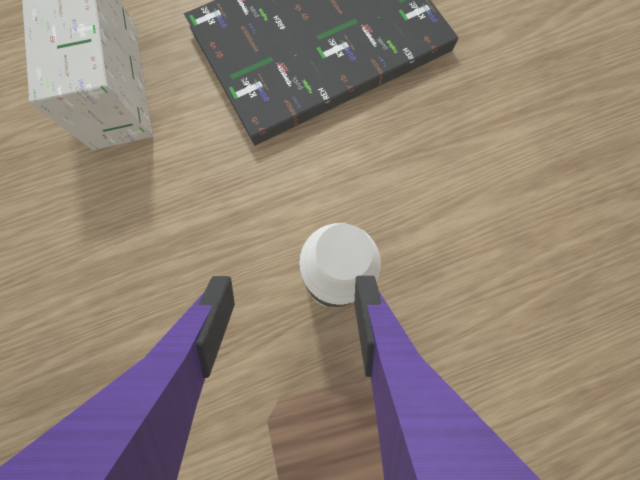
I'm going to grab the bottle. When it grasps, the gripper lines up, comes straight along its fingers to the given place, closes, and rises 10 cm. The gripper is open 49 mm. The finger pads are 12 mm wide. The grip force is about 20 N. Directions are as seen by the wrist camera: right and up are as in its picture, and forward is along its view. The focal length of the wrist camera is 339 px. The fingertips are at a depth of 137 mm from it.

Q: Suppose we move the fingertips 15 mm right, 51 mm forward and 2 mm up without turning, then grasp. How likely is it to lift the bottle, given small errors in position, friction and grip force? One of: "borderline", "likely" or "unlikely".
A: borderline

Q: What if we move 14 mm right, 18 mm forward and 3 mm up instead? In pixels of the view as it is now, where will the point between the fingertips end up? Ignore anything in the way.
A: (326, 277)

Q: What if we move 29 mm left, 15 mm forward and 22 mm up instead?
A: (232, 236)

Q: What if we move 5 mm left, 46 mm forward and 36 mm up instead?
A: (291, 211)

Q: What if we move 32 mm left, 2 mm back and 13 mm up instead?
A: (214, 258)

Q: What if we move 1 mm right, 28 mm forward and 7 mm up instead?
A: (300, 268)

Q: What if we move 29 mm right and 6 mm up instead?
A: (366, 276)

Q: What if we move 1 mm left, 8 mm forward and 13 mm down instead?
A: (293, 318)

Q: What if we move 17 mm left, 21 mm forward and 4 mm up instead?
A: (261, 276)
